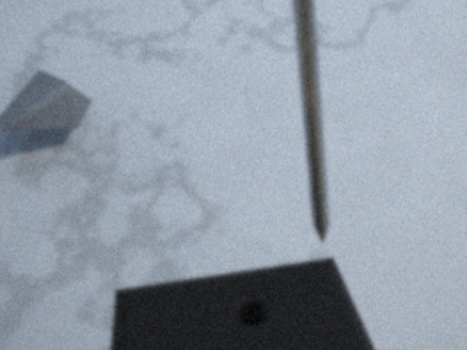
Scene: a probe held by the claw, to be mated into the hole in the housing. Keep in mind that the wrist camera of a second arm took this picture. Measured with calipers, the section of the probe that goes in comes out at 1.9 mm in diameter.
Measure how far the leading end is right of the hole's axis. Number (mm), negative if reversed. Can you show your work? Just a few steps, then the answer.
Leading end at [322, 241], hole at [251, 312]
Gap along the axis ≈ 4.4 mm
Pushed straight in, it lands at [320, 272]
Its miss has a component of 68.1 px right
Scale that way ≈ 9.32 px/mm
Offset = 68.1 / 9.32 = 7.3 mm
So: 7.3

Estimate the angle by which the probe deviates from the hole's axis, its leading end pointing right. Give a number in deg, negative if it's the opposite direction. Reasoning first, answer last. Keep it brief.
Leading end at [322, 241]
20 mm back along its center line: [310, 84]
If it were straight, that would be at [331, 76]
The difference has a component of 22.5 px left
At about 10.72 px/mm, that's 22.5 / 10.72 = 2.1 mm
Its back end leans asin(2.1 / 20) = 6° that way, so its leading end points right
So: 6

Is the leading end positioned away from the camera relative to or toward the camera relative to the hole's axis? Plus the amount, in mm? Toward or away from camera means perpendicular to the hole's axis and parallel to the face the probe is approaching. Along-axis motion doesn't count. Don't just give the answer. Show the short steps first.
Leading end at [322, 241], hole at [251, 312]
Gap along the axis ≈ 4.4 mm
Pushed straight in, it lands at [320, 272]
Its miss has a component of 45.6 px away from the camera
Scale that way ≈ 7.85 px/mm
Offset = 45.6 / 7.85 = 5.8 mm
So: away, 5.8 mm

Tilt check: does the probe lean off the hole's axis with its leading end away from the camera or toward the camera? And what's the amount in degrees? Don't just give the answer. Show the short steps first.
If it were straight, the probe would be seen about 47° from end-on
It's seen about 42° from end-on
Its back end leans 47 - 42 = 5° toward the camera, so its leading end points away from the camera
So: away, 5 degrees

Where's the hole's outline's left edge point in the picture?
[237, 310]
